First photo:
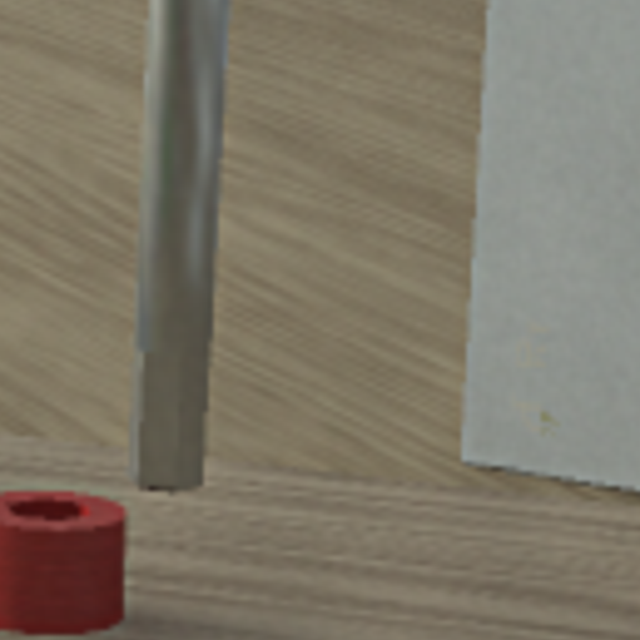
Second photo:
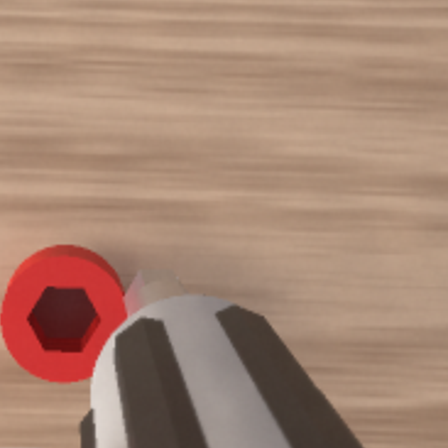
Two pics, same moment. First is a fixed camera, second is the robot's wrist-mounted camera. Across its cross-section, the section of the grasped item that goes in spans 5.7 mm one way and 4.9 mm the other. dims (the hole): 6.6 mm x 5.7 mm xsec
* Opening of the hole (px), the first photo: (49, 509)
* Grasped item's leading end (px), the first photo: (164, 484)
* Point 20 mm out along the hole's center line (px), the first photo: (54, 231)
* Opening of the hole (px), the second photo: (63, 319)
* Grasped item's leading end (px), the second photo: (155, 297)
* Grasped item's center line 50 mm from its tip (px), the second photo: (204, 427)
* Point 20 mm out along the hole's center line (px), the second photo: (59, 365)
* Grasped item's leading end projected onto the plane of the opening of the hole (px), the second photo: (155, 293)
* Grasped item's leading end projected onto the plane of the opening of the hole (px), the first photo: (164, 513)
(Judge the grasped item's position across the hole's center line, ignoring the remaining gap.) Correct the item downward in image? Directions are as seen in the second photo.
Yes
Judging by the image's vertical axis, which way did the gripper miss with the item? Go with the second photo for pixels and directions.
Up
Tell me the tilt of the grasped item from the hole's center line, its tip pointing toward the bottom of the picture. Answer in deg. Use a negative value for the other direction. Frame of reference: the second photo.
1
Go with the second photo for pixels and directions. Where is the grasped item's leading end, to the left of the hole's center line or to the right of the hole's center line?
Right
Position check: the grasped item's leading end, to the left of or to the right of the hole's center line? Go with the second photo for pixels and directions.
Right
